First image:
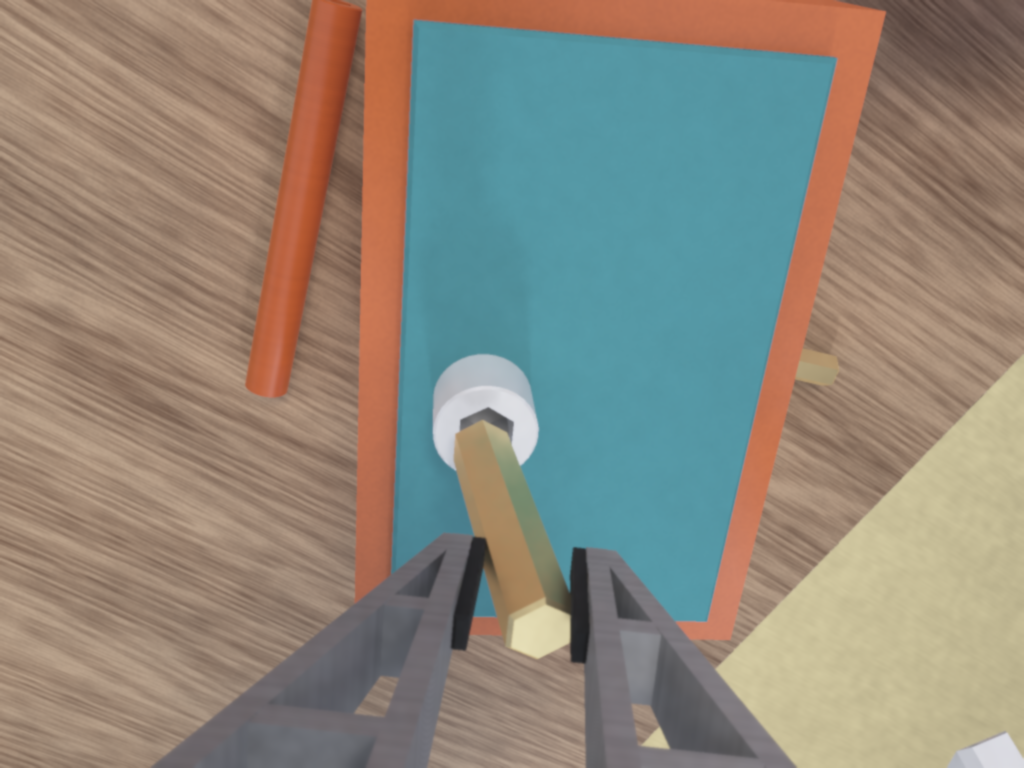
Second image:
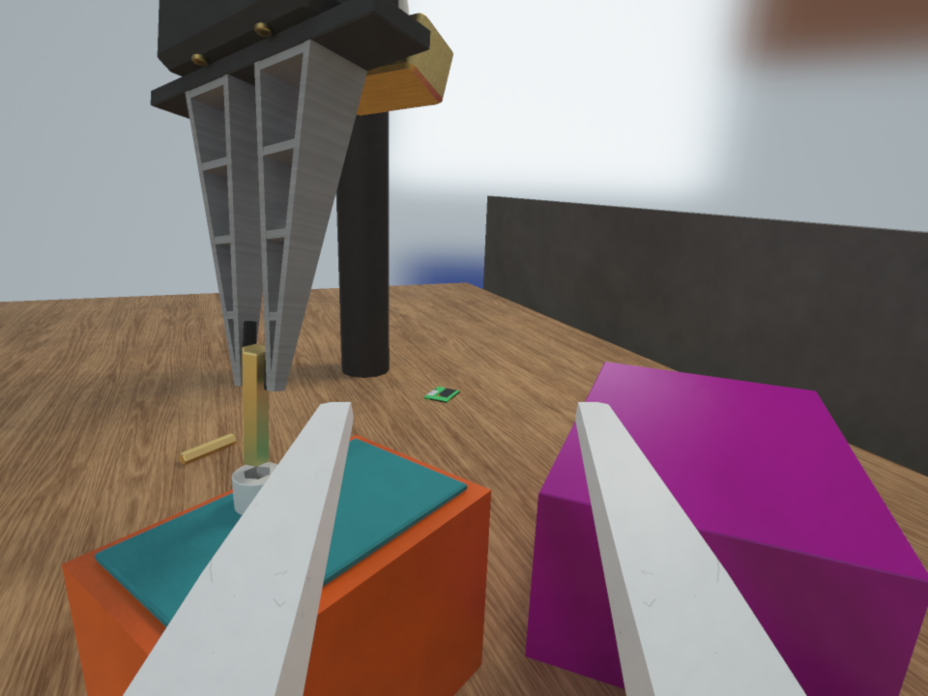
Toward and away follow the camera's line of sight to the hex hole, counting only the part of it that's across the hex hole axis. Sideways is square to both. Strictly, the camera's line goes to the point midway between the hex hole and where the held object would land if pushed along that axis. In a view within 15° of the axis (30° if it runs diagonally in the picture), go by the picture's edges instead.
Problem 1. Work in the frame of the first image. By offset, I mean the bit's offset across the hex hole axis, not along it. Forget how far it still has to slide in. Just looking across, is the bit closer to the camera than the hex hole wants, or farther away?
closer
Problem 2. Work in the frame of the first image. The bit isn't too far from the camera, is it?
No, it isn't.
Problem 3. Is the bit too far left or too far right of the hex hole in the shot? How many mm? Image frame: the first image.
Left, 1.1 mm
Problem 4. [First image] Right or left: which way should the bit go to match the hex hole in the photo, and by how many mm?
Right, 1.1 mm
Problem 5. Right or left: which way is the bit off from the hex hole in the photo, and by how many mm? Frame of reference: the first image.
Left, 1.1 mm
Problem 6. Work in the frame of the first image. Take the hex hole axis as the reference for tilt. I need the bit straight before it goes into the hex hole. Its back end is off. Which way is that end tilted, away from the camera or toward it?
Away from the camera.
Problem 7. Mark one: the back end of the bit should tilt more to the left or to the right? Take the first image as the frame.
left
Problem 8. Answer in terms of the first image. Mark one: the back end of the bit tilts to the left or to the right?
right
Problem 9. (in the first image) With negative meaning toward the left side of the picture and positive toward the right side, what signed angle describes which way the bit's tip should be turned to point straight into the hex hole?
+7°
